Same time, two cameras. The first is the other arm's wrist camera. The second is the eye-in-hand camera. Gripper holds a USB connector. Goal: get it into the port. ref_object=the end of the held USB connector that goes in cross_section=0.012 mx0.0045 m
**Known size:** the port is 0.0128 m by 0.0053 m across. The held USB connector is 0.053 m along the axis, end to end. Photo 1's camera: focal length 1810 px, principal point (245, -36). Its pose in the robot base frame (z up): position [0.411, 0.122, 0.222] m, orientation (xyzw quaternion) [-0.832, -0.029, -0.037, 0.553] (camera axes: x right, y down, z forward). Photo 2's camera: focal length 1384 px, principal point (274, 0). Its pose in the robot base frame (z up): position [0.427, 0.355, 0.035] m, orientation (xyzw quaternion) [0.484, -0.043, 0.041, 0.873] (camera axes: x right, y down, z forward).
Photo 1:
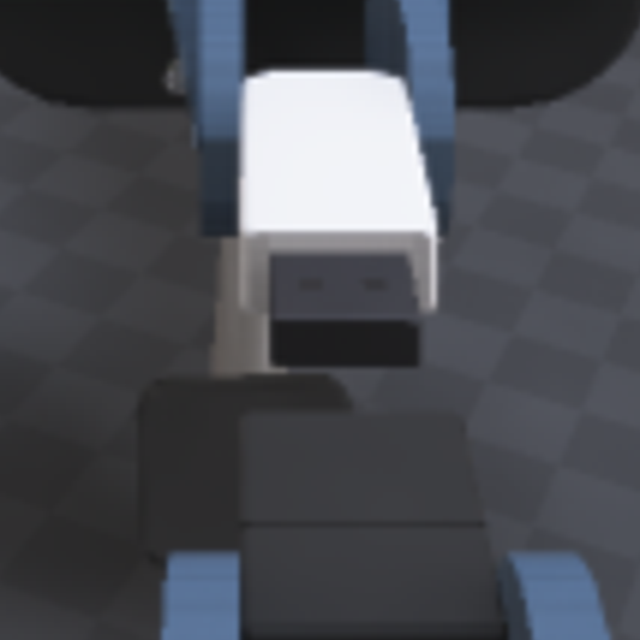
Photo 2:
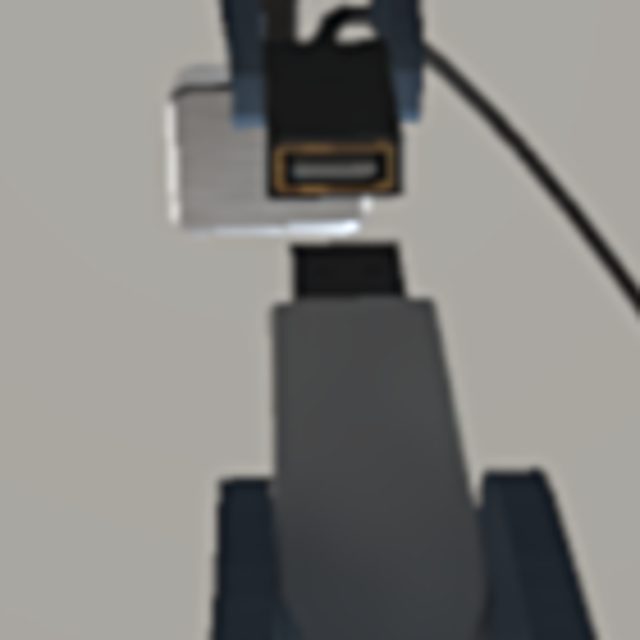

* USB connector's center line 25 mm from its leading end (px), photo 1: (332, 206)
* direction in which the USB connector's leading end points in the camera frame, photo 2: [-0.02, -0.46, 0.89]
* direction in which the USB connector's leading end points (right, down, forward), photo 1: [0.00, 0.31, -0.95]
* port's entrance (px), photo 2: (335, 168)
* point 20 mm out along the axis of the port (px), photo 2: (346, 277)

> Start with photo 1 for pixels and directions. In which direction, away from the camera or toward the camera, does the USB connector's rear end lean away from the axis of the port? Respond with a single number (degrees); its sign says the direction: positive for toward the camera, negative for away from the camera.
0
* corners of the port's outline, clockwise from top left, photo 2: (279, 151), (390, 147), (389, 185), (280, 188)
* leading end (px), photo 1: (345, 343)
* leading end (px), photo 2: (344, 255)
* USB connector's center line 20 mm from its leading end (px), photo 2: (358, 385)
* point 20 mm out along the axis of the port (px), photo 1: (337, 329)
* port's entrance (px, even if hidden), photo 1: (351, 465)

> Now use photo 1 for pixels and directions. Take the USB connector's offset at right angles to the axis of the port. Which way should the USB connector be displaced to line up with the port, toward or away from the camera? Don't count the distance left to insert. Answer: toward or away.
away
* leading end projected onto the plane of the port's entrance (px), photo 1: (354, 431)
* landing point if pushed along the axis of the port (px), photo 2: (337, 188)

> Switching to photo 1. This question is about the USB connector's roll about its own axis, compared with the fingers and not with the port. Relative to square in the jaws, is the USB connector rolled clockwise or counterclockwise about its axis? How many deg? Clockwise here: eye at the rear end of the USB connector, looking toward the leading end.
0 deg

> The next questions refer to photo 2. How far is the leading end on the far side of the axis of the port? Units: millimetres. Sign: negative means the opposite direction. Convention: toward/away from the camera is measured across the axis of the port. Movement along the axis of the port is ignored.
2.9

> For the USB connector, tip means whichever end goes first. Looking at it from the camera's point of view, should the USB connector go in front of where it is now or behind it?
front
